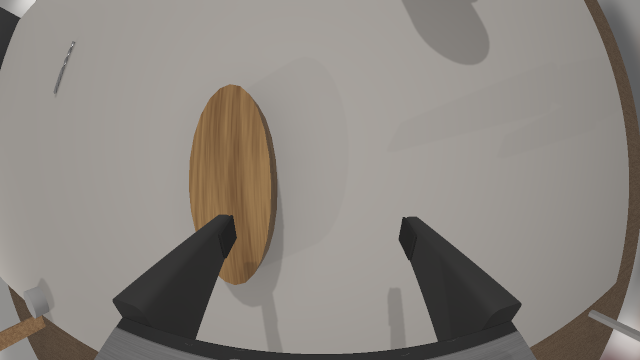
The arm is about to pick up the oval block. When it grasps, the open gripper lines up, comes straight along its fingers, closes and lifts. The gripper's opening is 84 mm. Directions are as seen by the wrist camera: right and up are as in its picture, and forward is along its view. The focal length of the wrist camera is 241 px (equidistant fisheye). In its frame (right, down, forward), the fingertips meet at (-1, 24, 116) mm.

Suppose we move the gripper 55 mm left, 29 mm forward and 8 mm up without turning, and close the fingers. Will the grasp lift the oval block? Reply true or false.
true

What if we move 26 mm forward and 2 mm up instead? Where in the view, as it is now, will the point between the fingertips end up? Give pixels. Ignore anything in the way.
(318, 216)

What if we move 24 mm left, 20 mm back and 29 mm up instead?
(258, 168)

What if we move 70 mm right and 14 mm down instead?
(445, 250)

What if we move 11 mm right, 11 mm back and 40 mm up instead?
(343, 143)

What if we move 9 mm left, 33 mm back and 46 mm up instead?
(291, 119)

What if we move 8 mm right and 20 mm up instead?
(335, 189)
